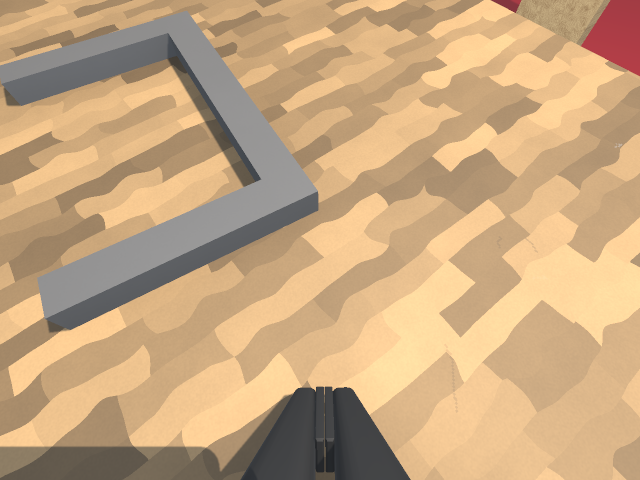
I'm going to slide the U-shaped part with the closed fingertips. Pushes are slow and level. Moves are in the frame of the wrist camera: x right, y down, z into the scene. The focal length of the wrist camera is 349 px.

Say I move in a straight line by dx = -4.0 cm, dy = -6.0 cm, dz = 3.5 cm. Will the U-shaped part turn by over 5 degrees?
No.

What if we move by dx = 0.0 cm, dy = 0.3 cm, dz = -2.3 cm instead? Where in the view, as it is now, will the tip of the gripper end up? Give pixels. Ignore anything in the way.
[325, 460]
